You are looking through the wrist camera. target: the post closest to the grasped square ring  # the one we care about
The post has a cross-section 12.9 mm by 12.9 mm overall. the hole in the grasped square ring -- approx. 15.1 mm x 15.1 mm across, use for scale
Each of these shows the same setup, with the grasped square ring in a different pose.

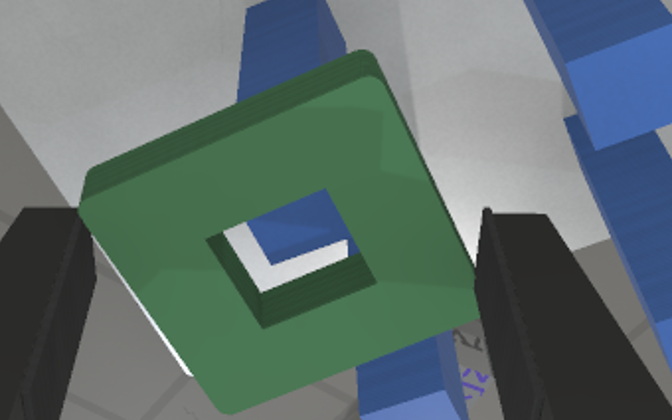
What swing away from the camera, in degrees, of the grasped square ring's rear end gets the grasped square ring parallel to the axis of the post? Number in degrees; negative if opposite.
+1
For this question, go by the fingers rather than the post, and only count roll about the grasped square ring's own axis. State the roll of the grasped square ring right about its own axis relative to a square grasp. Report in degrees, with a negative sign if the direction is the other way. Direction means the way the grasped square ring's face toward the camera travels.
-26
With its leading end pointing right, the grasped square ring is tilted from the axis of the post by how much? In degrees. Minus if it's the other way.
-3
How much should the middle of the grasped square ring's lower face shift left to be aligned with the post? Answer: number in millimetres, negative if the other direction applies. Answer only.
-0.9
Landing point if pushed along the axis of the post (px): (289, 215)
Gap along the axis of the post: 2.4 mm

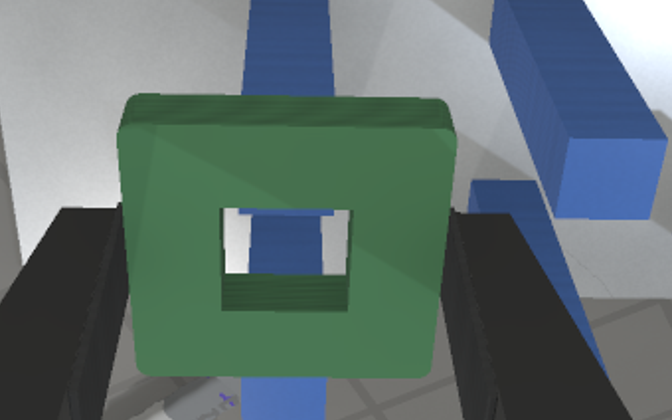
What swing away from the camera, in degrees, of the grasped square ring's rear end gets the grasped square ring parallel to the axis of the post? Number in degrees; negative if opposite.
0
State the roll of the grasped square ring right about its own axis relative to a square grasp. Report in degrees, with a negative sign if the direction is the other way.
0
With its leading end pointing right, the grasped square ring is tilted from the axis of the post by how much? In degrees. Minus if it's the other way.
0
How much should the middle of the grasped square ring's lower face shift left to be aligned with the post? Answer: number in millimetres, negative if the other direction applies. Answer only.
0.0
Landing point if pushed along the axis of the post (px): (286, 175)
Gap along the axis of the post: 10.8 mm

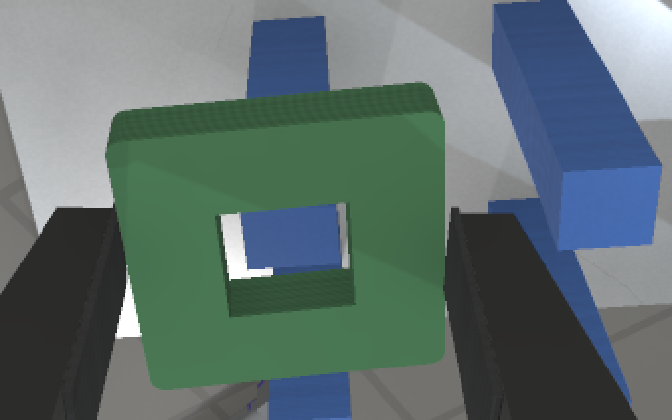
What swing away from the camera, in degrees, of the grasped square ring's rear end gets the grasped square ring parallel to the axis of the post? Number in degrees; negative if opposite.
0
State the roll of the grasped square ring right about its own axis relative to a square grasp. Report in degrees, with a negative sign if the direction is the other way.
-5
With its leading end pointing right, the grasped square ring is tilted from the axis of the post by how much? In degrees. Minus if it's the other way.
-3
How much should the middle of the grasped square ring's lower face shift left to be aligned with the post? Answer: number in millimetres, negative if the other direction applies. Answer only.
-0.7
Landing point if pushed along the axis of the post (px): (285, 179)
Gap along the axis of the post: 10.0 mm

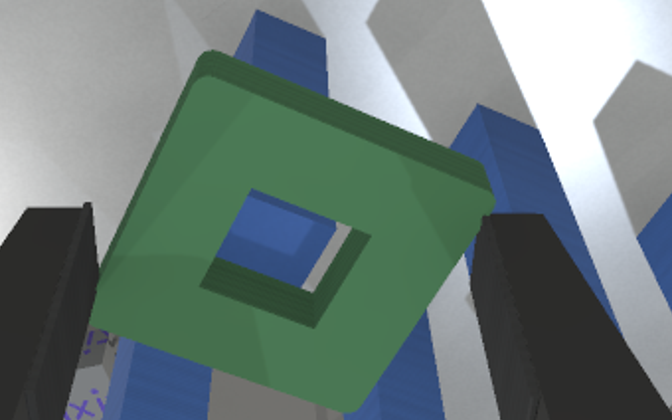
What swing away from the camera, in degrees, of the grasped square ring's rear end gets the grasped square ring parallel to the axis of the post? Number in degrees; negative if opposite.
+2
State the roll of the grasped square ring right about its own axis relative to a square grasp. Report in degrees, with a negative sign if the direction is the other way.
+24
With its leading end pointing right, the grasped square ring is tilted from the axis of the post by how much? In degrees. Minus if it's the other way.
0
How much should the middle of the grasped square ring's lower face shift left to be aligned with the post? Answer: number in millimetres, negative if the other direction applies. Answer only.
+2.0
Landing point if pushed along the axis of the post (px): (284, 222)
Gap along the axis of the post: 1.0 mm

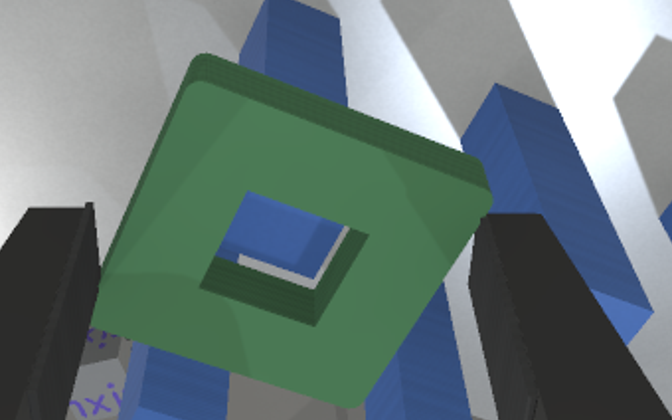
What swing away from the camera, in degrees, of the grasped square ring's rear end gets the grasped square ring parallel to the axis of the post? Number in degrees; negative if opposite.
0
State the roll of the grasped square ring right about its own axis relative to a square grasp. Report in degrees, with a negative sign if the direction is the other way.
+23
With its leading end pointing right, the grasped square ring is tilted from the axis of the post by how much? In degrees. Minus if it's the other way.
0
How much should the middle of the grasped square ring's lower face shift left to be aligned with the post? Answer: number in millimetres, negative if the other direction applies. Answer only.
-0.5
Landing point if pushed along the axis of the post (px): (283, 224)
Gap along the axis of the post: 0.2 mm

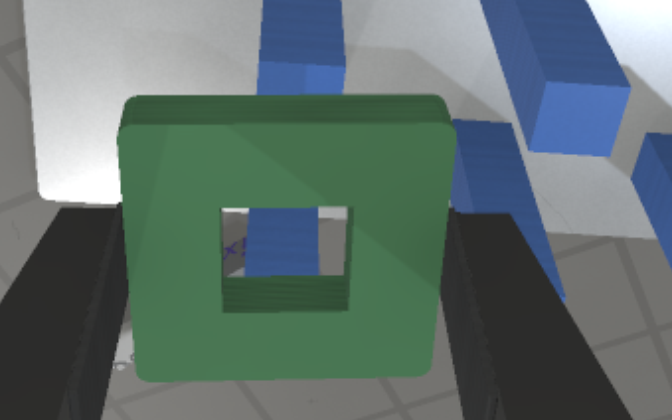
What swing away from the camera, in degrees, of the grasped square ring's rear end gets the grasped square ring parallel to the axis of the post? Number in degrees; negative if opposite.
+5
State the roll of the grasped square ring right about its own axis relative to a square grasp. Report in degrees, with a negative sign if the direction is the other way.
0
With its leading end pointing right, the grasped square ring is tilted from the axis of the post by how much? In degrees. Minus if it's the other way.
-3
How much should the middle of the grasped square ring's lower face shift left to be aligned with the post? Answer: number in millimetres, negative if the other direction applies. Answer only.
-1.7
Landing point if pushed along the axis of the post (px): (287, 88)
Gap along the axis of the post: 31.6 mm

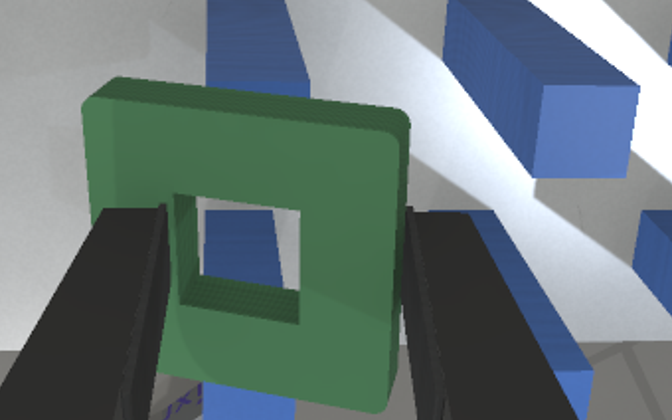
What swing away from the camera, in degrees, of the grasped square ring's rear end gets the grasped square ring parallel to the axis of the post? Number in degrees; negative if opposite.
-1
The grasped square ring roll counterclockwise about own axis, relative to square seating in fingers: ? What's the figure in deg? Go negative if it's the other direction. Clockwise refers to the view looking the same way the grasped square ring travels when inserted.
+1
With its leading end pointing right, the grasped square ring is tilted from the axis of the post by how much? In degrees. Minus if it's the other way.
+21
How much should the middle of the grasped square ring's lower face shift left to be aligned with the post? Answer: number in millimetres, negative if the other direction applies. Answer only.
-1.7
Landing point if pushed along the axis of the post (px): (253, 204)
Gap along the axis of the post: 7.6 mm

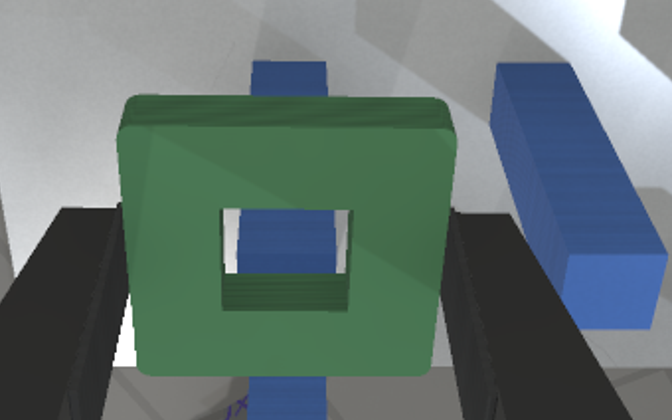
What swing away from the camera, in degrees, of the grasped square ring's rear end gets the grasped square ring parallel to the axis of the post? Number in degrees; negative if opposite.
-1
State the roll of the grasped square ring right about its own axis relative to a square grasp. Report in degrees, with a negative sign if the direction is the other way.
0
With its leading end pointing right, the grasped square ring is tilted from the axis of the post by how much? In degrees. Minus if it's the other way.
-1
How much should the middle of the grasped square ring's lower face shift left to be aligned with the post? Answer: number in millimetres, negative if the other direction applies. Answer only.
-0.2
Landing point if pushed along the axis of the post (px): (286, 210)
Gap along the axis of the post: 3.1 mm
